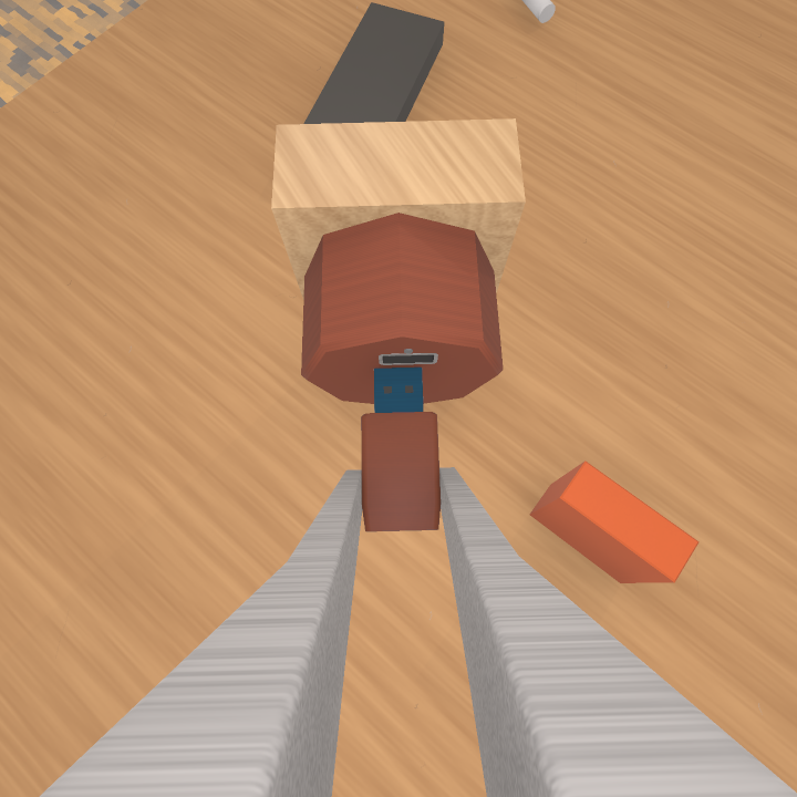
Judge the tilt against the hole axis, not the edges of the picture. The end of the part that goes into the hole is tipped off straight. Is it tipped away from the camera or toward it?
toward

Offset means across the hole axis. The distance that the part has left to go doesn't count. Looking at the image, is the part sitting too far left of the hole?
Yes

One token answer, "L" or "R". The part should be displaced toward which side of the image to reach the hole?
R

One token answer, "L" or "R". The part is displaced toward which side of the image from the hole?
L

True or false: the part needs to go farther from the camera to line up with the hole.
False

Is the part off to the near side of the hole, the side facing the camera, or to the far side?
far

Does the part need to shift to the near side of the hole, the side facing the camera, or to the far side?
near
